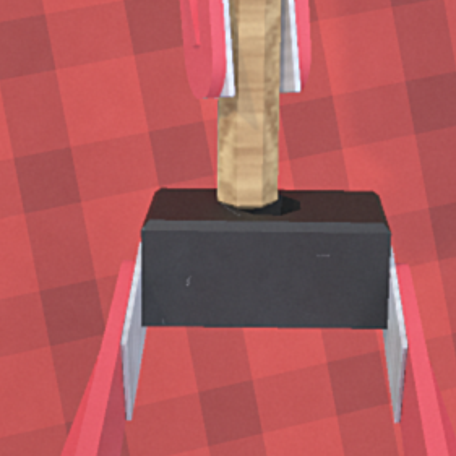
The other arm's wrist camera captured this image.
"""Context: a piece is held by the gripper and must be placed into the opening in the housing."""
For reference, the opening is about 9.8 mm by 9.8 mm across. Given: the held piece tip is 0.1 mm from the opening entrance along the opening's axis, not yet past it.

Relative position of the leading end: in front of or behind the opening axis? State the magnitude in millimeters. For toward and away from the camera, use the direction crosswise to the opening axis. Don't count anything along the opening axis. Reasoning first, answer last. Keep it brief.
Leading end at (247, 200), opening at (268, 204)
Gap along the axis ≈ 0.1 mm
Pushed straight in, it lands at (246, 201)
Its miss has a component of 3.5 px away from the viewer
Scale that way ≈ 2.07 px/mm
Offset = 3.5 / 2.07 = 1.7 mm
So: Behind, 1.7 mm

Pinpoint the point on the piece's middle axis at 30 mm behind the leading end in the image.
(249, 7)

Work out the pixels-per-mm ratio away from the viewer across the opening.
2.1

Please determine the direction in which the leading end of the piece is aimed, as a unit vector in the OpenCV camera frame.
[-0.02, 0.98, 0.18]
